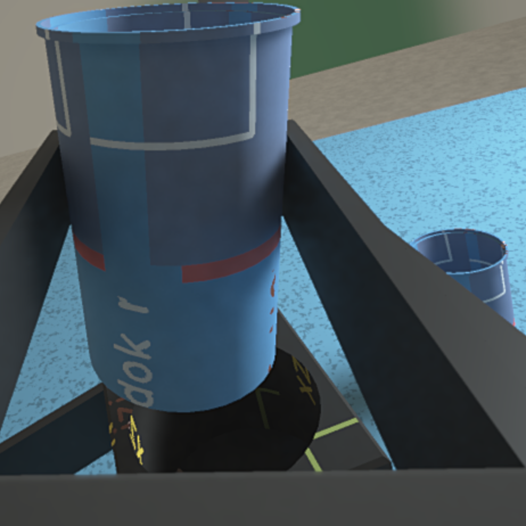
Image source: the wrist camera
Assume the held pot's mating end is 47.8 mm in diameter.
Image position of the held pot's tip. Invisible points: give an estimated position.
[181, 340]
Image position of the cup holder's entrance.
[222, 406]
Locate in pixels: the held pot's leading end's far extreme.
[167, 289]
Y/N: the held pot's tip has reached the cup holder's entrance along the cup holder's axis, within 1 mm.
No
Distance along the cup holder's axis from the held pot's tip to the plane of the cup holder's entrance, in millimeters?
18 mm
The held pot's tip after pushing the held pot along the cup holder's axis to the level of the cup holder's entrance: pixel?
[197, 397]
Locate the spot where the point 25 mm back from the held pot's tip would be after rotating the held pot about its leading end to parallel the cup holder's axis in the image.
[156, 258]
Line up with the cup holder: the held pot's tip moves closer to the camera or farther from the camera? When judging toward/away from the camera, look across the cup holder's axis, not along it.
Closer
